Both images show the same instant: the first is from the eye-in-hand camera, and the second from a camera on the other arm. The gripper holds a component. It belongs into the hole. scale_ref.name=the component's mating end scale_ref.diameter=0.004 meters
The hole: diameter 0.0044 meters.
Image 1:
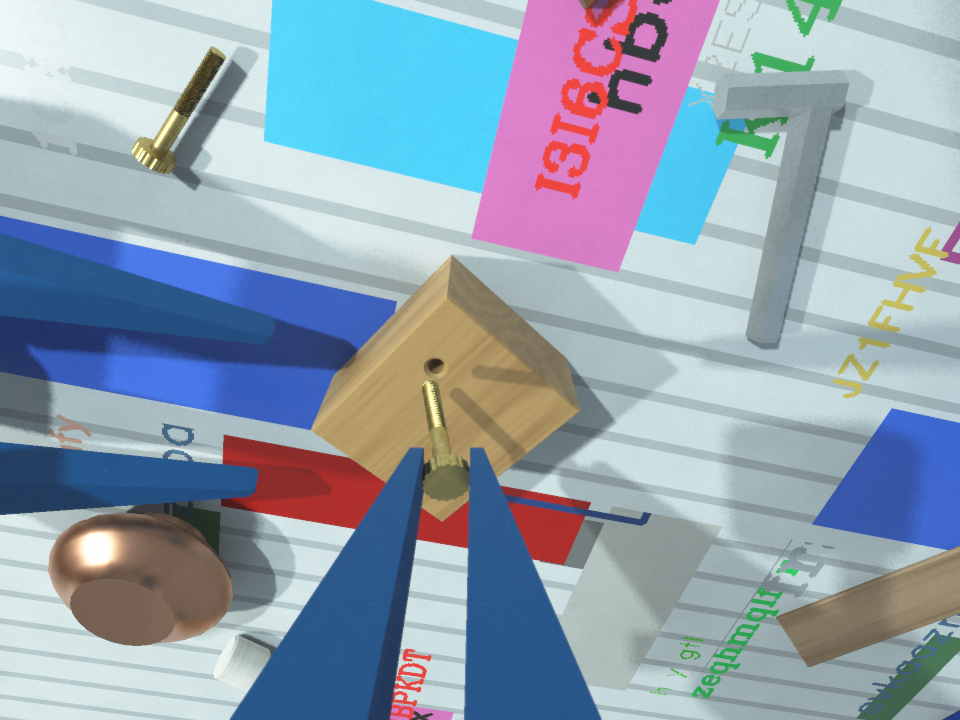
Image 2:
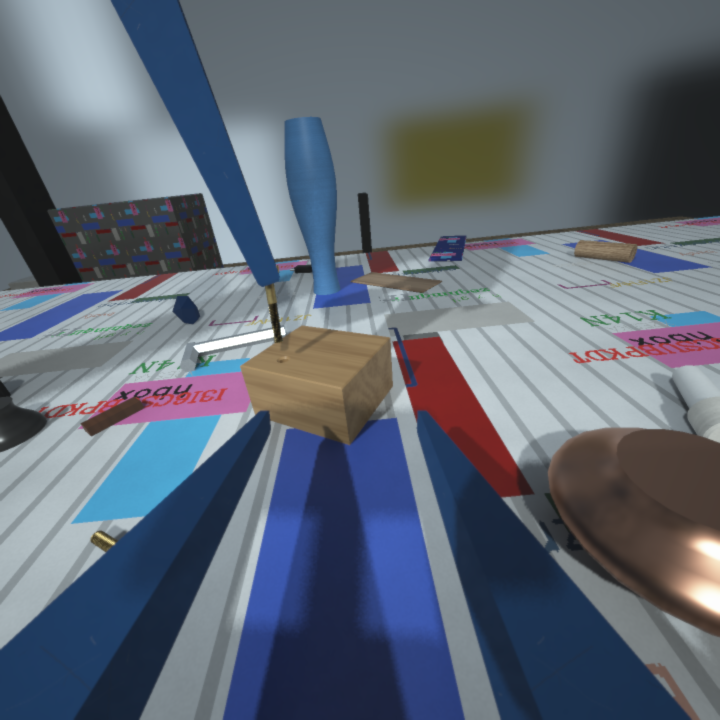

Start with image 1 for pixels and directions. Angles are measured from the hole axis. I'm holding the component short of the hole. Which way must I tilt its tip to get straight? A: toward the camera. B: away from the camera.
B
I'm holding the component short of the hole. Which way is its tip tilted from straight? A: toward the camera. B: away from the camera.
A
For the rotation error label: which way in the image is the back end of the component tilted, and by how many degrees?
Right, 10°
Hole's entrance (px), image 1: (436,368)
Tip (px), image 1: (430,386)
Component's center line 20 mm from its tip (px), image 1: (439,441)
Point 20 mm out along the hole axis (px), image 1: (430,413)
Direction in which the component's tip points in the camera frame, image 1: [-0.17, -0.53, 0.83]
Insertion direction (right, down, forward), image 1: [0.00, -0.48, 0.88]
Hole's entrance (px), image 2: (283,359)
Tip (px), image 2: (278,341)
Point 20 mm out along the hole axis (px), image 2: (274,318)
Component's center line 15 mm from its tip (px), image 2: (273,308)
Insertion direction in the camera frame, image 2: [0.09, 0.87, 0.49]
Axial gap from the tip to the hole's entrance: 9.4 mm
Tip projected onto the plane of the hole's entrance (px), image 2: (283,360)
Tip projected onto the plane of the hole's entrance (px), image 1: (432,367)
